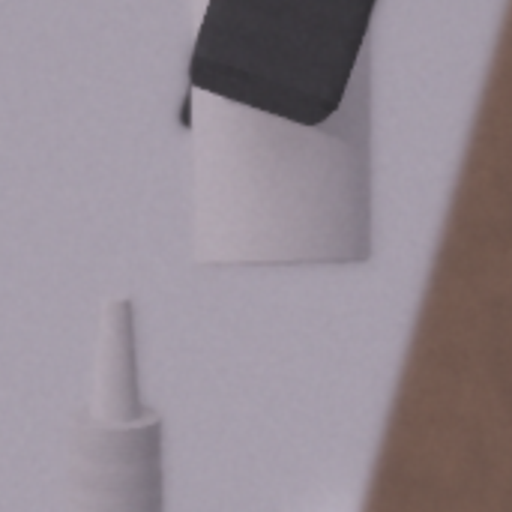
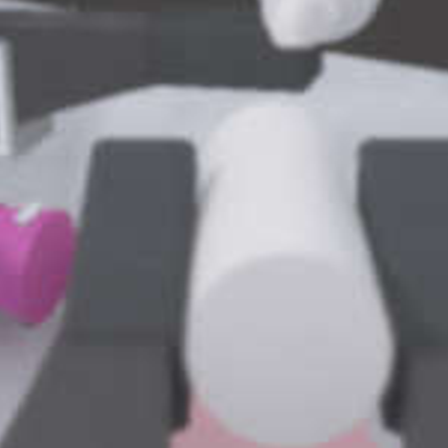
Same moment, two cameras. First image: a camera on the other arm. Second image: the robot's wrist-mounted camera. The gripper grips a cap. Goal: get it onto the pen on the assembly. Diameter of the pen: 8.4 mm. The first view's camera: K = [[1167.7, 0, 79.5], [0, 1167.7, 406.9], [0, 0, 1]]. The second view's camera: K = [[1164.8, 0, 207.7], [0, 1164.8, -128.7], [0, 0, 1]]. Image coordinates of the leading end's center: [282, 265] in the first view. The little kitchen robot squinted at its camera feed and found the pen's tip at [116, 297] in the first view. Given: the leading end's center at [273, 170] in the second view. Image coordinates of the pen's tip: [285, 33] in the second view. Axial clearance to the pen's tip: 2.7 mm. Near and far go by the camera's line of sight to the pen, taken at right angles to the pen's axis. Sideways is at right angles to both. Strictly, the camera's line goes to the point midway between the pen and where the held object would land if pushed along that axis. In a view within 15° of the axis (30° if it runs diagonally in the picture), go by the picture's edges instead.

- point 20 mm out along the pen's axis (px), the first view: [118, 25]
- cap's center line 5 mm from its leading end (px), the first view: [281, 198]
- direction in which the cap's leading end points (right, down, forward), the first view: [0.02, 0.99, 0.11]
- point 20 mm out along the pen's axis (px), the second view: [245, 97]
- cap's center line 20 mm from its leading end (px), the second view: [280, 259]
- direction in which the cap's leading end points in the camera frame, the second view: [0.03, -0.09, 1.00]
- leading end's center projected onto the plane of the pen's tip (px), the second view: [277, 160]
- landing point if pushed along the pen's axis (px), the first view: [280, 300]
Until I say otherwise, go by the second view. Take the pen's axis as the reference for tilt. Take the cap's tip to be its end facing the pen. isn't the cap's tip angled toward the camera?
no
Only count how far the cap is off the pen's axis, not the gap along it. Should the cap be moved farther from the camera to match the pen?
No
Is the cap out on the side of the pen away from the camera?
Yes
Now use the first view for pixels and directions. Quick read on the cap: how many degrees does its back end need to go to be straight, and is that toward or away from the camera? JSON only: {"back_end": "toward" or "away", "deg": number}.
{"back_end": "toward", "deg": 11}
